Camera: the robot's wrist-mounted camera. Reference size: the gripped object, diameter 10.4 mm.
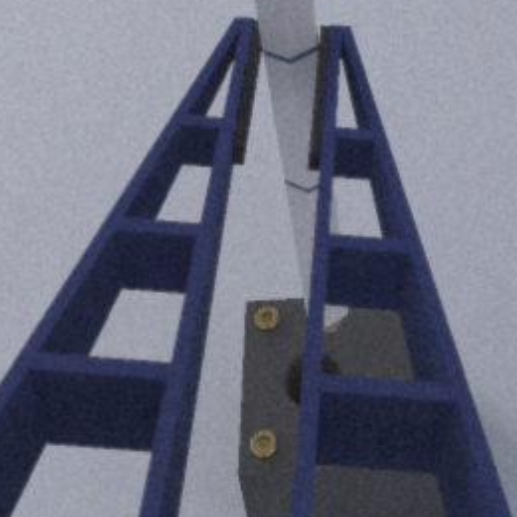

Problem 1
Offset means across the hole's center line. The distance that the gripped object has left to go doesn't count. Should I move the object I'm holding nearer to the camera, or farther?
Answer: I should move it nearer.

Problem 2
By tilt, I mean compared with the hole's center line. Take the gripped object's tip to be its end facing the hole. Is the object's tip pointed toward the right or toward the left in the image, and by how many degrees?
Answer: Toward the right, 2°

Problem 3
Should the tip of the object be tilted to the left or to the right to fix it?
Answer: The tip should be tilted to the left.

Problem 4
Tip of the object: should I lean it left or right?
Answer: Left.

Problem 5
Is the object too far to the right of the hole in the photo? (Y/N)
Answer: Y
